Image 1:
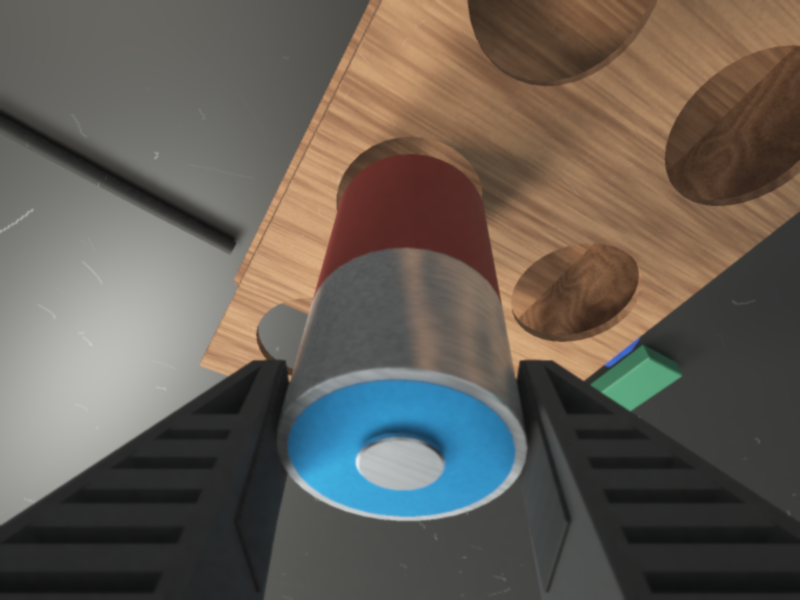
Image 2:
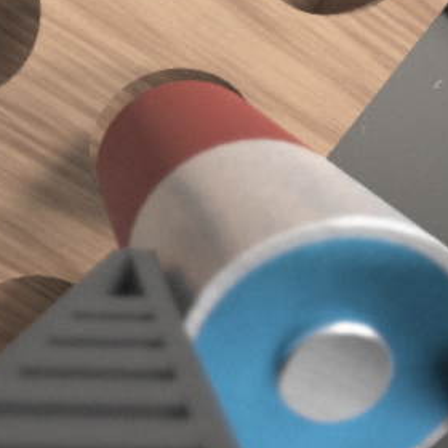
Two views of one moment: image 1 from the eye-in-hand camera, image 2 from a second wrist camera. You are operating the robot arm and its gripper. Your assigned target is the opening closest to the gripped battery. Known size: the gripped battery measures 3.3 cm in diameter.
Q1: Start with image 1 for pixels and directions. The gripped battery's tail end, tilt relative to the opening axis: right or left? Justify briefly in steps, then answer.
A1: Tip at (411, 224)
50 mm back along its center line: (403, 394)
If it were straight, that would be at (414, 402)
The difference has a component of 10.8 px left
At about 6.7 px/mm, that's 10.8 / 6.7 = 1.6 mm
Its tail end leans asin(1.6 / 50) = 2° that way, so its tip points right
Answer: Left
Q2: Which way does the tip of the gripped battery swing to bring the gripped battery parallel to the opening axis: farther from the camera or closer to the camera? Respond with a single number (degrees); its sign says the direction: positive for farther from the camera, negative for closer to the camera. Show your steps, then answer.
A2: If it were straight, the gripped battery would be seen about 32° from end-on
It's seen about 30° from end-on
Its tail end leans 32 - 30 = 2° closer to the camera, so its tip points farther from the camera
Answer: -2
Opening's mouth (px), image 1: (410, 208)
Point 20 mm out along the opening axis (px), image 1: (410, 258)
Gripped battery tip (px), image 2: (182, 164)
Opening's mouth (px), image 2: (175, 153)
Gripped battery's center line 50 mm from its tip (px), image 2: (287, 309)
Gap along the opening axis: 7.2 mm
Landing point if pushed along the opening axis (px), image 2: (174, 153)
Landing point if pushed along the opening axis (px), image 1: (410, 207)
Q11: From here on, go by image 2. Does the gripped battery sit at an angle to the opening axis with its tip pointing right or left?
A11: Left
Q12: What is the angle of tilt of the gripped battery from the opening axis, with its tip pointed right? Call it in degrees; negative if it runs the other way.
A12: -2
